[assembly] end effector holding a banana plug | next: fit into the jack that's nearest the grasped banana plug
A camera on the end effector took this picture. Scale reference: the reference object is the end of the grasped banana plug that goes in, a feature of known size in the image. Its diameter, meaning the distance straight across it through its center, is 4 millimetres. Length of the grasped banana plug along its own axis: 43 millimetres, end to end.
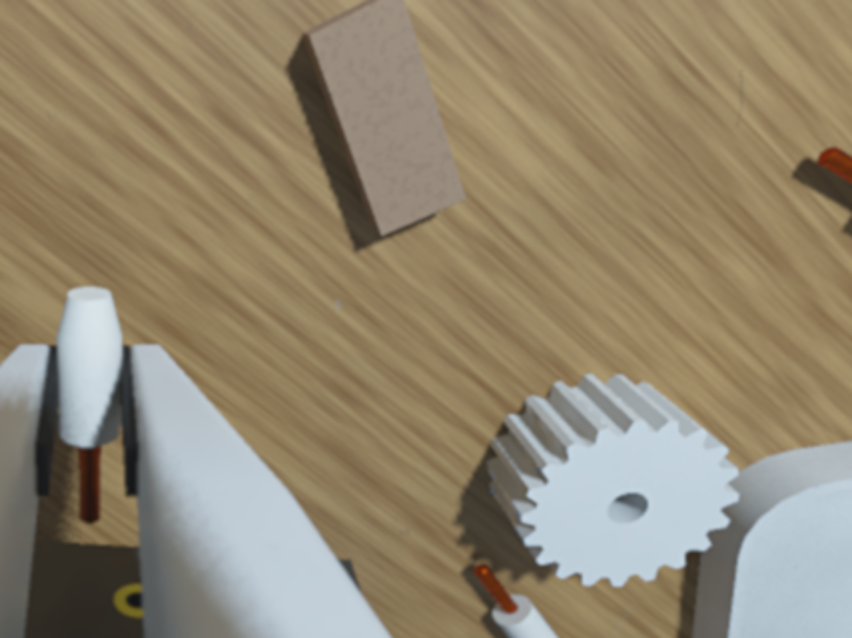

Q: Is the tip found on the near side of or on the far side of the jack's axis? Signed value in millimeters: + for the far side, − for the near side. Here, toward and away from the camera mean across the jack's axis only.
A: +11.4
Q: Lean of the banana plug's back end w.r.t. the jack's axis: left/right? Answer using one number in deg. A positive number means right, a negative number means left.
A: -1
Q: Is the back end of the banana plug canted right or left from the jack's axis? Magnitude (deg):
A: Left, 1 degree
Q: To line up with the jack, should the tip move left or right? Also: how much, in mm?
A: Right, 9.0 mm
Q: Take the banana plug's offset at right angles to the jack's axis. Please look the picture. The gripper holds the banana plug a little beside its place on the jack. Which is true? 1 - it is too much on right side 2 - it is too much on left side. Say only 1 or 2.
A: 2
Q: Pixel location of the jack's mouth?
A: (138, 600)
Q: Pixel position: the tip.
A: (89, 519)
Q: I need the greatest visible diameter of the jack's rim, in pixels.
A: 26 px
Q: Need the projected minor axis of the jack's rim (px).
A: 18 px
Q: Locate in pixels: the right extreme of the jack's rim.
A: (151, 601)
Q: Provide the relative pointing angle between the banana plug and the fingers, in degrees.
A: 90 degrees
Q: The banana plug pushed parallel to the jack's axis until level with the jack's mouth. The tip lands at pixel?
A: (89, 556)
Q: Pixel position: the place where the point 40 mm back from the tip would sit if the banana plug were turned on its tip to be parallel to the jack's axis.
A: (92, 311)
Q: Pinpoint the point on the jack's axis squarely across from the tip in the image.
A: (140, 561)
